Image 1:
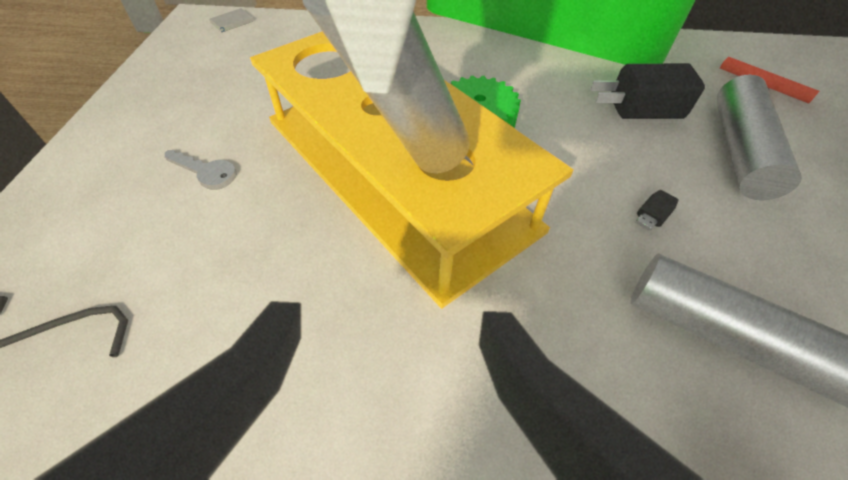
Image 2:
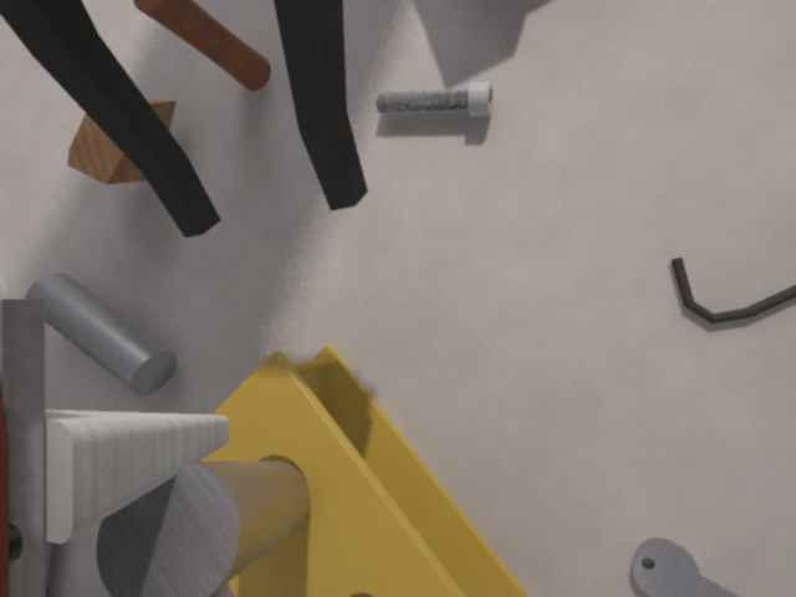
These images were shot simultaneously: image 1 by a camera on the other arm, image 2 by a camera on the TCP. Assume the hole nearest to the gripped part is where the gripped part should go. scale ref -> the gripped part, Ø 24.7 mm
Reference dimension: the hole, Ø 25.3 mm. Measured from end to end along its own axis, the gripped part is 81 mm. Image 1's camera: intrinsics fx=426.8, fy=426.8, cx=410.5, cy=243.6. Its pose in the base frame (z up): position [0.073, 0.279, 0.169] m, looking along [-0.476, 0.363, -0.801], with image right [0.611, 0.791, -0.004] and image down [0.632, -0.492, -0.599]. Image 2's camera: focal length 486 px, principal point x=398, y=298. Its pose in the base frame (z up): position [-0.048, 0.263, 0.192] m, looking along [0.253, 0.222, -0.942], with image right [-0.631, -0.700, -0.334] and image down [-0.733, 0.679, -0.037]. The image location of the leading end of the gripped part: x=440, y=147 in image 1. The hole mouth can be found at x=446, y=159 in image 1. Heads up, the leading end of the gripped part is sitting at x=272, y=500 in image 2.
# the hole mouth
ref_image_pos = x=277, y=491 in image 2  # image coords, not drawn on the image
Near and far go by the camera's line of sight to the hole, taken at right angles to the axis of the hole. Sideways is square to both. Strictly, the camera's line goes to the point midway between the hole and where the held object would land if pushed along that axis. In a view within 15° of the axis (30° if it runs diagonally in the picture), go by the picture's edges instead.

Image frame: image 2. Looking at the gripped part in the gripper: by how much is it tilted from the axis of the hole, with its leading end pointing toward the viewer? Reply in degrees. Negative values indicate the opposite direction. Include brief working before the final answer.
If it were straight, the gripped part would be seen about 39° from end-on
It's seen about 13° from end-on
Its tail end leans 39 - 13 = 26° toward the viewer, so its leading end points away from the viewer
Final answer: -26
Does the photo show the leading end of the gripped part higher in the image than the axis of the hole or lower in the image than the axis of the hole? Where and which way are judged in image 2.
lower
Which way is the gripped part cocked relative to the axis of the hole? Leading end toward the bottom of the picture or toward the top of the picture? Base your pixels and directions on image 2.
down
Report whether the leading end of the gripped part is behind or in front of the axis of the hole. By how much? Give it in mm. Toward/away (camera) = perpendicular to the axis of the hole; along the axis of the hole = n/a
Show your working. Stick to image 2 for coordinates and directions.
Image 2: leading end at x=272, y=500, hole at x=277, y=491
Image 1: leading end at x=440, y=147, hole at x=446, y=159
Let g be the gap along the axis, d the offset away from image 2's camera, and s the offset downward in image 2
s ≈ 1.6 mm
In image 2 it looks 2.5 mm out along the axis: 0.61 g + 0.79 d - 0.01 s = 2.5
In image 1 it looks -2.6 mm across the axis (right is positive): 0.83 d - 0.56 s = -2.6
Solving: g = 6.8 mm, d = -2.1 mm
Final answer: 2.1 mm in front
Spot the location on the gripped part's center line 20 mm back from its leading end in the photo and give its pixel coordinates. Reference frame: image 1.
x=424, y=118
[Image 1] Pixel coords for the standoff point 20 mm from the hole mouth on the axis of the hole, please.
x=449, y=121
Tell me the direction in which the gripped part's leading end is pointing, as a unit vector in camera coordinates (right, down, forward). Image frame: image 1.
[0.37, 0.34, 0.87]
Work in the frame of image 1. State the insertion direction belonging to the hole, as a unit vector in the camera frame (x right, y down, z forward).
[0.00, 0.60, 0.80]
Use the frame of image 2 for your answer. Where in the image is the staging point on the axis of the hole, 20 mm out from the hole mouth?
x=240, y=513
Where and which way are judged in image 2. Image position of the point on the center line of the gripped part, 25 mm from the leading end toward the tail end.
x=252, y=507
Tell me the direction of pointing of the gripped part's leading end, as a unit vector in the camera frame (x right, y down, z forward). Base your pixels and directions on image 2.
[-0.02, 0.32, 0.95]
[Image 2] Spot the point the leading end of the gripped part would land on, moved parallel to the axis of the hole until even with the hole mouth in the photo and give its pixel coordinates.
x=283, y=493
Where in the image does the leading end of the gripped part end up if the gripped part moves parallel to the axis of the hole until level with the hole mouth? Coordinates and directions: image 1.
x=440, y=159
